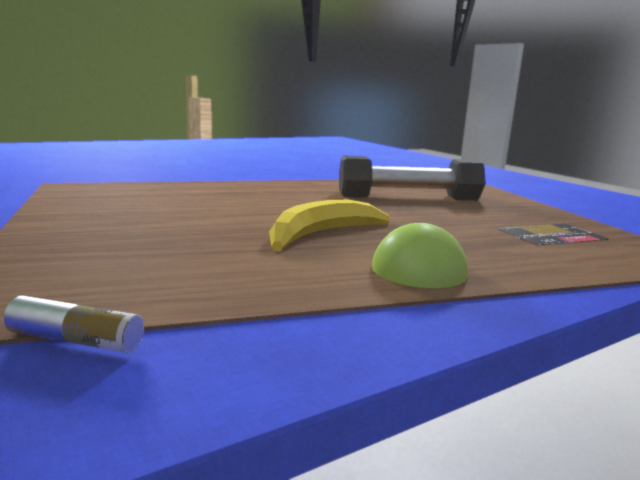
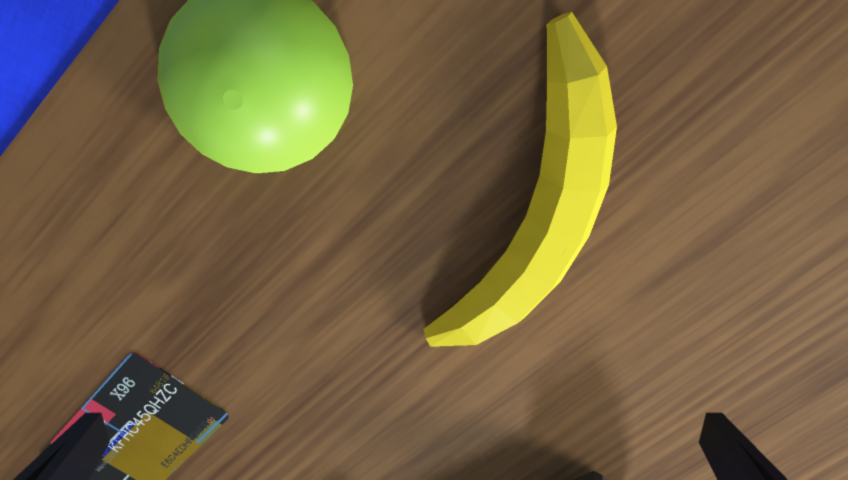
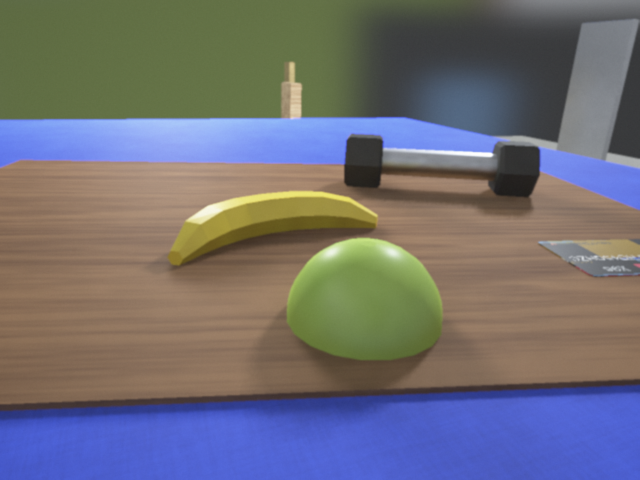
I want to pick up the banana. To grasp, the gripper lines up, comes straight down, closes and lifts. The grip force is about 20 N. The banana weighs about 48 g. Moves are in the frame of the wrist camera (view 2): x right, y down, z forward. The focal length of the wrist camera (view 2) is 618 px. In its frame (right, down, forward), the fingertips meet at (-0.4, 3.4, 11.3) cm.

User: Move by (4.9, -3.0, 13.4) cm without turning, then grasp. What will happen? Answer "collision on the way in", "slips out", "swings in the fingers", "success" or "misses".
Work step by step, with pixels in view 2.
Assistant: Open fingertips: (399, 251) and (672, 251)
Their height above the table: 0.8 cm
Way in: clear.
The fingers overlap it by 1.5 cm from their tips.
Width at the pads: 3.3 cm
Once gripped, the pads press on it about 10° from head-on.
Weight: about 48 g
Center of mass: (541, 219), 1.6 cm horizontally from the middle of where it's gripped
The pads can hold that.
Answer: success

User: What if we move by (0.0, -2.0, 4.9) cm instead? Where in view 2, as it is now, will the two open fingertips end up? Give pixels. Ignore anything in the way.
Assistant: (202, 294) and (617, 294)
